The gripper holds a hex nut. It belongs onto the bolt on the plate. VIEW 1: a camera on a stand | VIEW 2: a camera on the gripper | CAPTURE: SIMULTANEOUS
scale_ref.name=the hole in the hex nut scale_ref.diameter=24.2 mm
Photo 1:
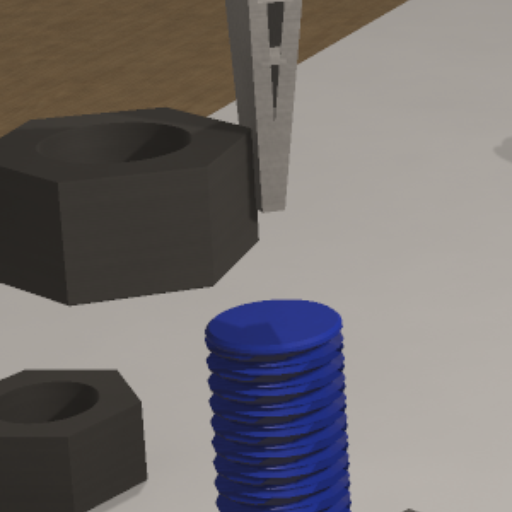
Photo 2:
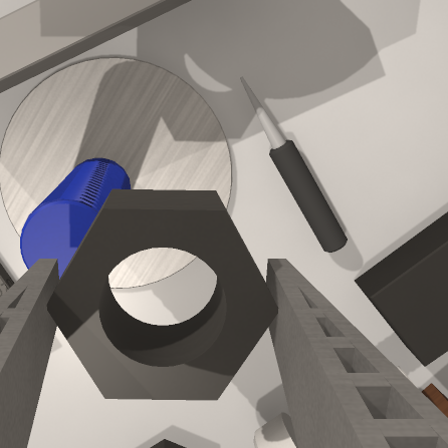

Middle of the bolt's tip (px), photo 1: [273, 321]
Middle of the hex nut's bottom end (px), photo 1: [124, 258]
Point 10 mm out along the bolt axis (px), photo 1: [270, 267]
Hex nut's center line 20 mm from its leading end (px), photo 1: [115, 144]
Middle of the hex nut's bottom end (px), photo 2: [162, 274]
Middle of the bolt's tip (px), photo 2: [66, 247]
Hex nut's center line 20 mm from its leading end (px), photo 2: [162, 308]
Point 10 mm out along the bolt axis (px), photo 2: [59, 259]
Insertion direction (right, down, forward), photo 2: [0.00, -0.26, 0.96]
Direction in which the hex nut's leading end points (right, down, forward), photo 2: [0.00, -0.26, 0.97]
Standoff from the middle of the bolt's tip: 14 mm
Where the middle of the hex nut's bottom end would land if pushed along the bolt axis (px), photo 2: [162, 256]
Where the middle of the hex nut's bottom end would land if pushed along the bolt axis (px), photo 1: [130, 338]
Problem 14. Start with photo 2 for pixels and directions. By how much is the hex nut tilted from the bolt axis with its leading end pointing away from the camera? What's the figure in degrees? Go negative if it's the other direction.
0
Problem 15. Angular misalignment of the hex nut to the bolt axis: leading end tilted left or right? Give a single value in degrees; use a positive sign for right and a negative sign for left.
0
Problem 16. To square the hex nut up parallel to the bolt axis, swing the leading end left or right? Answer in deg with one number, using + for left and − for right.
0
